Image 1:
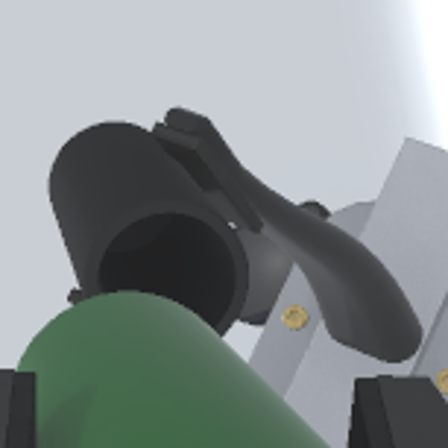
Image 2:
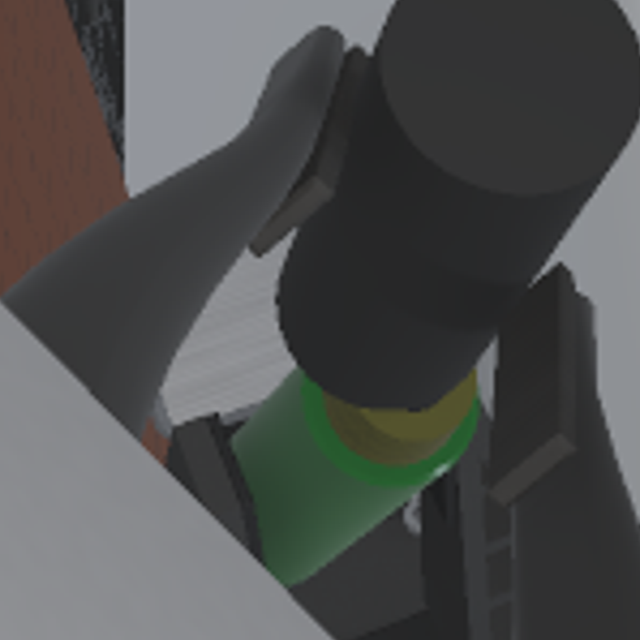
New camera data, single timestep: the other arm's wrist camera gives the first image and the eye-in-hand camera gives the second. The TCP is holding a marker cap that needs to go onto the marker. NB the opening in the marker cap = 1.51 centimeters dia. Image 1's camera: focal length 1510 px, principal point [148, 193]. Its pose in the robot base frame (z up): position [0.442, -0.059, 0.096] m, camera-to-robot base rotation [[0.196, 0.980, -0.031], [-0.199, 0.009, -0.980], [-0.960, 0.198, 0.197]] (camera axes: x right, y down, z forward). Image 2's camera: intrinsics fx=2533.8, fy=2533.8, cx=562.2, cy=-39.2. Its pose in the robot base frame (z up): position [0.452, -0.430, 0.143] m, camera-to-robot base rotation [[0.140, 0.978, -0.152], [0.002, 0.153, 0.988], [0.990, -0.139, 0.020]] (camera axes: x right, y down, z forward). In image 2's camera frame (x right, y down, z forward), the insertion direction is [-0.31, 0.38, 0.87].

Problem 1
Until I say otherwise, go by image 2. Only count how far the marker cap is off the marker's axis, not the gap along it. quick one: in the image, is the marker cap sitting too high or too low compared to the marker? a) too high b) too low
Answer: b
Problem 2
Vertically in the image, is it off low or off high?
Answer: Low
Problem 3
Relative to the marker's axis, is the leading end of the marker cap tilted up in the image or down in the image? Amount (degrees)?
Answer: Down, 3°
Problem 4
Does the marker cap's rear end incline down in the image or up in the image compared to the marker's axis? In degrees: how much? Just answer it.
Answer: Up, 3°
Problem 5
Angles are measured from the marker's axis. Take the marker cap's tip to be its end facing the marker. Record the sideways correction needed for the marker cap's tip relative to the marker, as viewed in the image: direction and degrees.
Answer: Left, 4°
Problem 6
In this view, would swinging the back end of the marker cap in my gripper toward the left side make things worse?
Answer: Yes
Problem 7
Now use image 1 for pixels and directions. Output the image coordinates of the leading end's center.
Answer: [167, 281]
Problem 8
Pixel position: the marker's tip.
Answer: [98, 362]
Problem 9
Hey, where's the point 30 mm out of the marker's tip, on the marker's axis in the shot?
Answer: [56, 294]
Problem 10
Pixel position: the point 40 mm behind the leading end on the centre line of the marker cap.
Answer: [121, 199]
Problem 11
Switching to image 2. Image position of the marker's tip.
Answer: [427, 362]
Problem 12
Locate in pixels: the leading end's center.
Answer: [384, 305]
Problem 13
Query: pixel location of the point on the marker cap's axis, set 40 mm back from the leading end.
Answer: [486, 117]
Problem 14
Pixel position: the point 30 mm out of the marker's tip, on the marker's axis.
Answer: [519, 275]
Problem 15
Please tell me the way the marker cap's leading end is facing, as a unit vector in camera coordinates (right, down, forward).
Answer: [-0.24, 0.44, 0.86]
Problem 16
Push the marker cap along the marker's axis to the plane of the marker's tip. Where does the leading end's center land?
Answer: [307, 387]
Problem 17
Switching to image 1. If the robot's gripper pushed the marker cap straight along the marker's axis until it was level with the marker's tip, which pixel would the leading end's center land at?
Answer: [230, 343]
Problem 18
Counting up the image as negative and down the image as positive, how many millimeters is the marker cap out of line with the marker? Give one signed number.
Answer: -1.2 mm
